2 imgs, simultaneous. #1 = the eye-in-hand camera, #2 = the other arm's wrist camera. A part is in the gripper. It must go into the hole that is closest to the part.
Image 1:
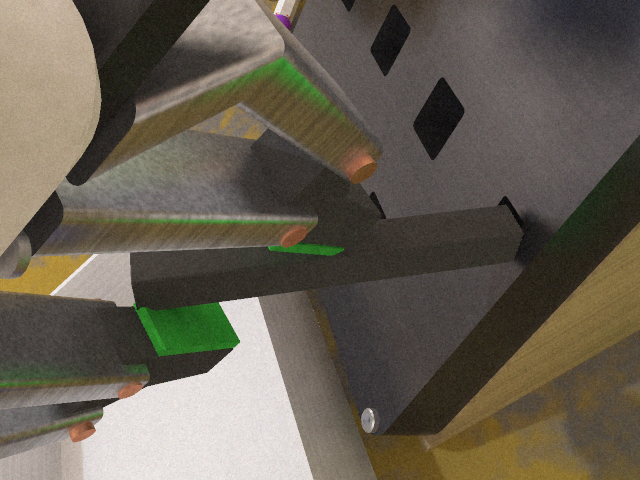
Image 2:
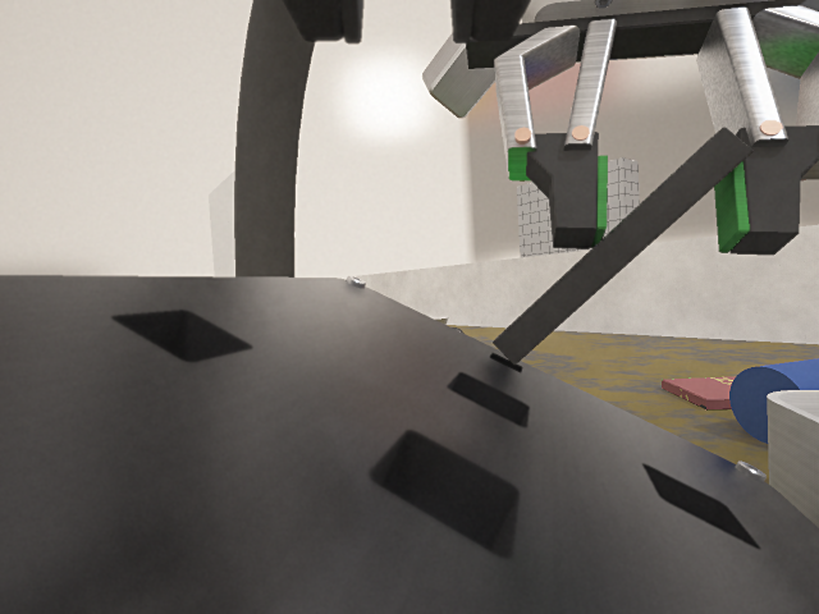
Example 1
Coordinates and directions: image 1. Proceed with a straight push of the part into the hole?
No. Swing the part's back end 16 degrees toward the top of the picture and 14 degrees nearer to the camera, pivoting on its leading end. Move the part 1.5 mm toward the top of the picture and 4.7 mm further from the camera. Then guide it straight in.
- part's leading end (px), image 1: (509, 233)
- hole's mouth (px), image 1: (502, 224)
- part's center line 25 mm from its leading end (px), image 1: (395, 247)
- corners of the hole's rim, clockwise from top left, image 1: (505, 194), (524, 224), (499, 255), (481, 225)
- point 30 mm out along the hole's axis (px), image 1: (385, 204)
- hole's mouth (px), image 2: (506, 362)
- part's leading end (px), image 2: (504, 351)
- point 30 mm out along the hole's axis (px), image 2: (553, 263)
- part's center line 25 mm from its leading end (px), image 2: (570, 291)
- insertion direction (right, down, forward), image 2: [-0.39, 0.91, 0.17]
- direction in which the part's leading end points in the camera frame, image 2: [-0.67, 0.69, 0.27]
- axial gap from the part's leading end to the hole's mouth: 1.8 mm
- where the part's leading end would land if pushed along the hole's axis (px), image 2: (502, 357)
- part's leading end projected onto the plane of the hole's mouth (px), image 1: (516, 234)
